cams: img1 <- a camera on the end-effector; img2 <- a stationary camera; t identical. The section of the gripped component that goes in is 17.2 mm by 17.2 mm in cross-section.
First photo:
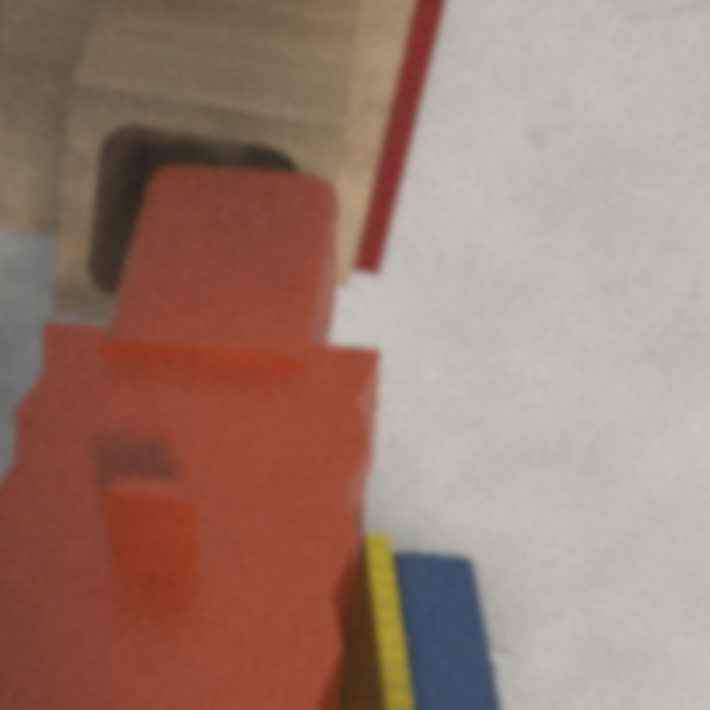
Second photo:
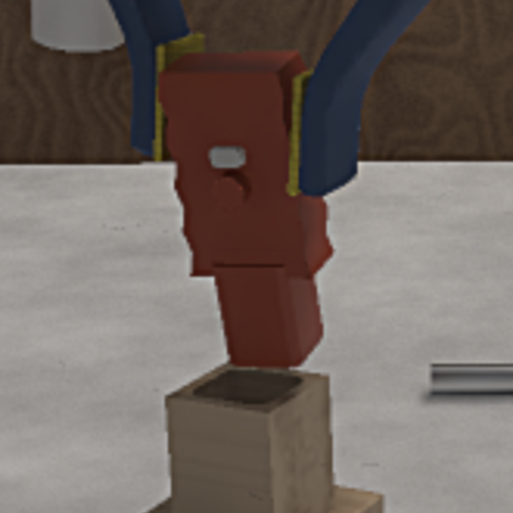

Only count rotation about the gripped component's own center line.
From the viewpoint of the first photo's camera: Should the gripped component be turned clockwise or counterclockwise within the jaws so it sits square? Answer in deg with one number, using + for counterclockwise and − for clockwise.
-9.7

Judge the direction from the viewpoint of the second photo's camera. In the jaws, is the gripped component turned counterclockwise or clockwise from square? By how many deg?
counterclockwise, 9.7 deg

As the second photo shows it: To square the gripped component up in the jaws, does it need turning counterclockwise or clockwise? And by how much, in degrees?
clockwise, 9.7 deg

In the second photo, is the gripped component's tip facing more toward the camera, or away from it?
away

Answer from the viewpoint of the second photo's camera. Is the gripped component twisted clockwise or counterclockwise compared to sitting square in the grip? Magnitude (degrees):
counterclockwise, 9.7 deg
